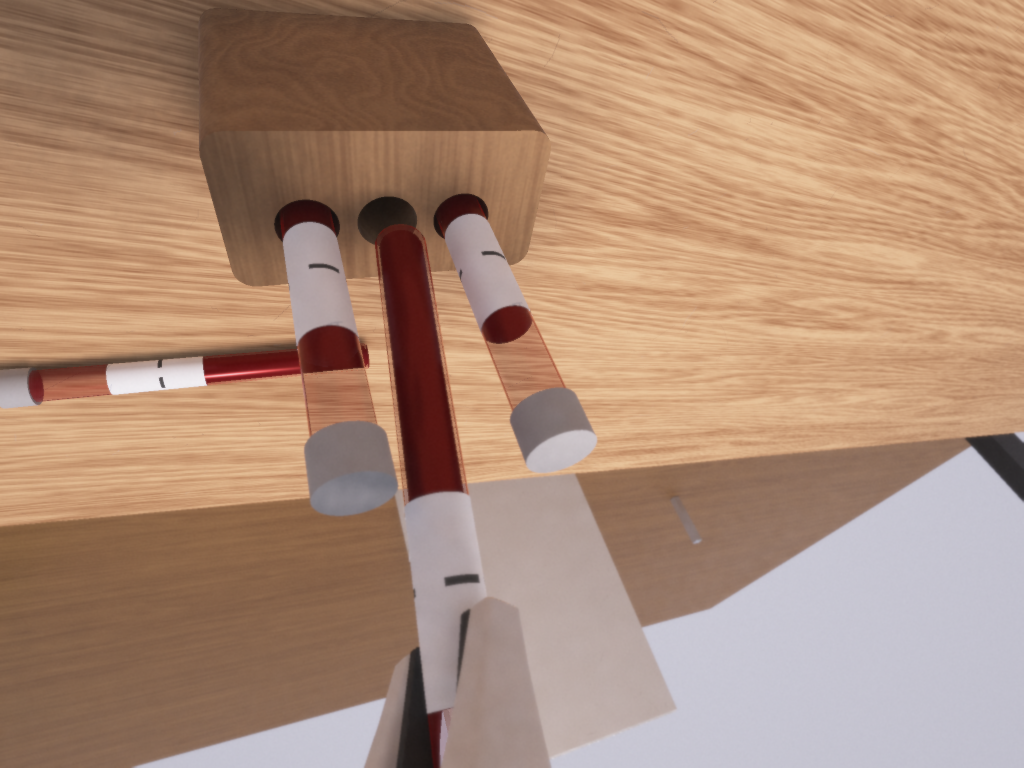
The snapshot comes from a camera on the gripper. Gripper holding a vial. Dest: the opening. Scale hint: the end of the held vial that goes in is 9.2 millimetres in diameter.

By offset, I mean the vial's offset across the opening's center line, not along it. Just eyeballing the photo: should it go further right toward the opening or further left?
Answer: It should go further left.

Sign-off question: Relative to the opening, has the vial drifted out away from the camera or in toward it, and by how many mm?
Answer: In toward the camera, 1 mm

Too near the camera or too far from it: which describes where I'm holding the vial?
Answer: Too near the camera.

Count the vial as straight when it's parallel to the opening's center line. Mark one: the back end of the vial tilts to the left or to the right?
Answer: left

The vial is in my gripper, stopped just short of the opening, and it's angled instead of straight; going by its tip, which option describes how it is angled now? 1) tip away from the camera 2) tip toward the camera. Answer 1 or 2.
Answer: 2
